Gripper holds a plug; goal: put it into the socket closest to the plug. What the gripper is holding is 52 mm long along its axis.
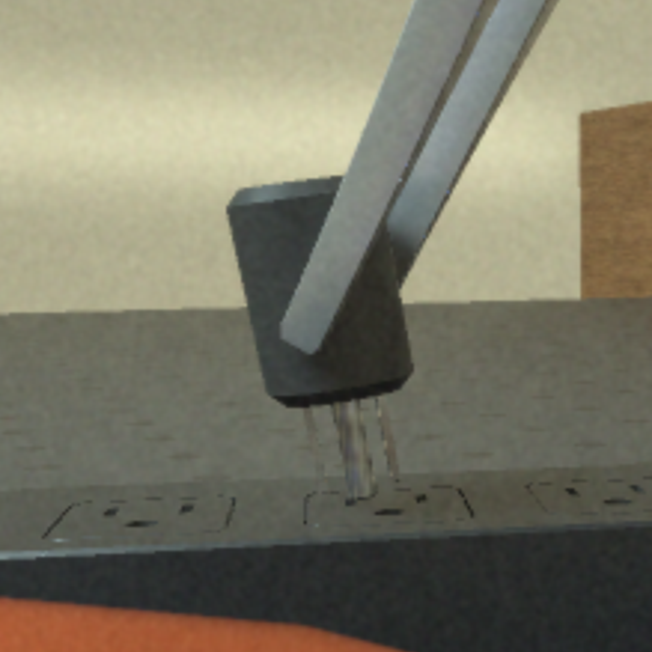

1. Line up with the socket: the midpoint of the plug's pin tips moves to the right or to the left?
right
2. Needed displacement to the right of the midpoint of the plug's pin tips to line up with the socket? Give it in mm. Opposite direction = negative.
4
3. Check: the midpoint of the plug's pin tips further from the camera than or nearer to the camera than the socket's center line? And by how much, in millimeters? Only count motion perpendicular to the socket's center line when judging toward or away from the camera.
Hard to tell from this view: probably between 8 mm nearer and 4 mm further. A closer look or another angle would help.
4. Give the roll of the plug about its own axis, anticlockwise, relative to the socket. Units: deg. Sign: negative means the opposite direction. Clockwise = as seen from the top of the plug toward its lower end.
2
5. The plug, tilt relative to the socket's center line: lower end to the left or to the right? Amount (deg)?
right, 8 degrees
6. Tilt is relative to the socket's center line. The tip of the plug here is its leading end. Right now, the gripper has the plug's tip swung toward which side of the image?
Right
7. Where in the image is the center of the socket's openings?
(387, 505)
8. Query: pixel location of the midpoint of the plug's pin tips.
(362, 490)
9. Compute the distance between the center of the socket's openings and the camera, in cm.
23.7 cm
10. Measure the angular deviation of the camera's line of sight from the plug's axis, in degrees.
79 degrees
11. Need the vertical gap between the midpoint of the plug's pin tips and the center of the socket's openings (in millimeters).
4 mm
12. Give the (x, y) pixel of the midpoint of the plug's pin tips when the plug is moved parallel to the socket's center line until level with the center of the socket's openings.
(363, 512)
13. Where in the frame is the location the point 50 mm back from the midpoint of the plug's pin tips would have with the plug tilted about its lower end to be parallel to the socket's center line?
(344, 191)
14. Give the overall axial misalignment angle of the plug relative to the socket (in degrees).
8 degrees
